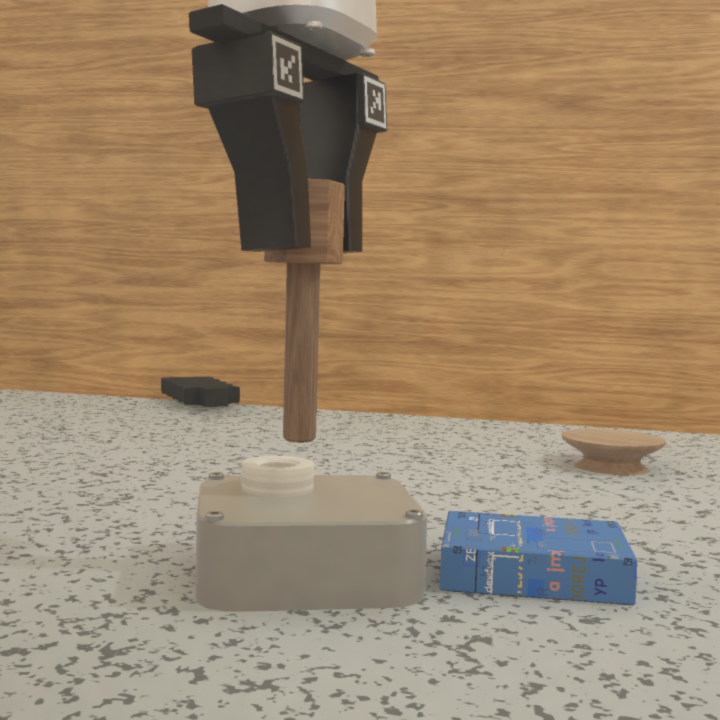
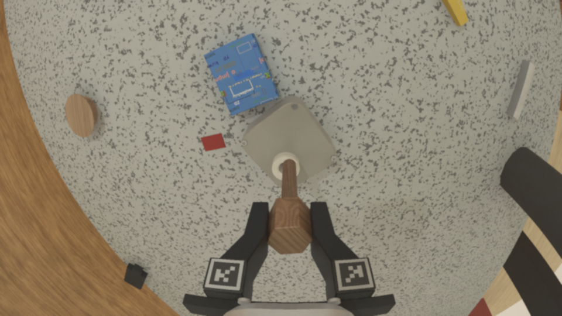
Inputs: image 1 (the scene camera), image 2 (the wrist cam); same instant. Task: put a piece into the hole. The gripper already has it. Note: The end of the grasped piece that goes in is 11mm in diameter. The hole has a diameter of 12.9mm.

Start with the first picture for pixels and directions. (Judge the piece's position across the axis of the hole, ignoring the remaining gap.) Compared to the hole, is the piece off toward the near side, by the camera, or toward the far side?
Toward the near side, 8.1 mm.

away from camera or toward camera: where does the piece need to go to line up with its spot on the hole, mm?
away from camera, 8.1 mm
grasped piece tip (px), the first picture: [299, 440]
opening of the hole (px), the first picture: [278, 462]
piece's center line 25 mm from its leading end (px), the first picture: [301, 364]
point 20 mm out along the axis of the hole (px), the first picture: [279, 404]
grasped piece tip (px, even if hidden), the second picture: [289, 164]
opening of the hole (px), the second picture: [285, 169]
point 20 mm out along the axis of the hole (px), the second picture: [285, 181]
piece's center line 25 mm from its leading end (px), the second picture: [289, 181]
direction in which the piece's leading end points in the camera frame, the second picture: [0.03, -0.47, 0.88]
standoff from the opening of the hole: 9.2 mm
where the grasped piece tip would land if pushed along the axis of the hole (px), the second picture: [289, 158]
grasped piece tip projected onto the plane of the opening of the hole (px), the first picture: [298, 467]

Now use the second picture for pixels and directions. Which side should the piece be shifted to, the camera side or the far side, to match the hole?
The far side, 10.2 mm.
